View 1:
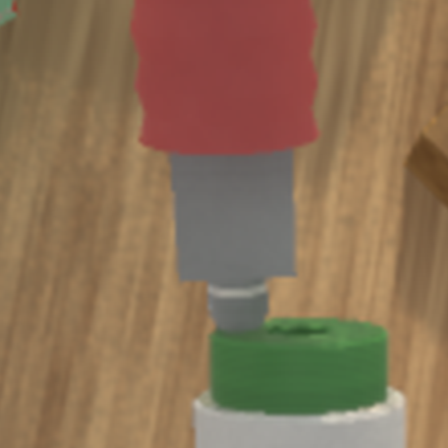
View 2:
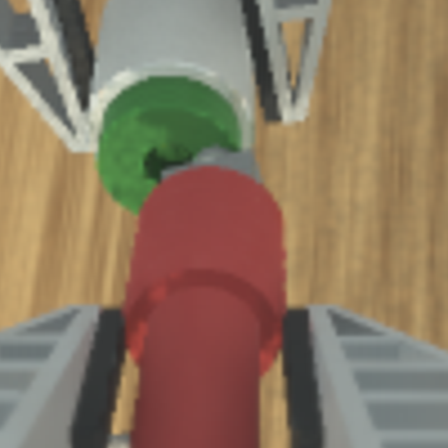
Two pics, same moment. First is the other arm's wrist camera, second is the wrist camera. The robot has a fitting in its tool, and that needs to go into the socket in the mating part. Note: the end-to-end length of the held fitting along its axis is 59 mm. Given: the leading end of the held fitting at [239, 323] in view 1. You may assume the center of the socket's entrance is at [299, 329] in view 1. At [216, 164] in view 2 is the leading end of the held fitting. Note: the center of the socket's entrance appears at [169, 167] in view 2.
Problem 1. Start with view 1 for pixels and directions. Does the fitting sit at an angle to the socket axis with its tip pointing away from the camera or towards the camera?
Away
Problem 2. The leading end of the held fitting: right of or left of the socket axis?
Left
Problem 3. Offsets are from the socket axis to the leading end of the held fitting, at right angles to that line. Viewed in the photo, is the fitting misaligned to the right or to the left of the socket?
Left
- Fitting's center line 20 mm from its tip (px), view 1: [226, 78]
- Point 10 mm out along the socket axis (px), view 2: [165, 225]
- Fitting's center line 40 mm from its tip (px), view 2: [199, 375]
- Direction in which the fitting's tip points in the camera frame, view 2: [0.00, -0.55, 0.84]
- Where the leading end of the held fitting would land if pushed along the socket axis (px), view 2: [216, 161]
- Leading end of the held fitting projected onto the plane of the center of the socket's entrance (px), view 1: [239, 329]
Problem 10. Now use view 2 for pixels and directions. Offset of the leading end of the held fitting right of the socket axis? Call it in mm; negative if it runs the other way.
5.0
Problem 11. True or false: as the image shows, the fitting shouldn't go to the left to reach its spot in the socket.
False
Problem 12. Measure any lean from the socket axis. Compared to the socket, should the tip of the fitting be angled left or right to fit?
Left.
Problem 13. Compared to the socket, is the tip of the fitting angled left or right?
Right.
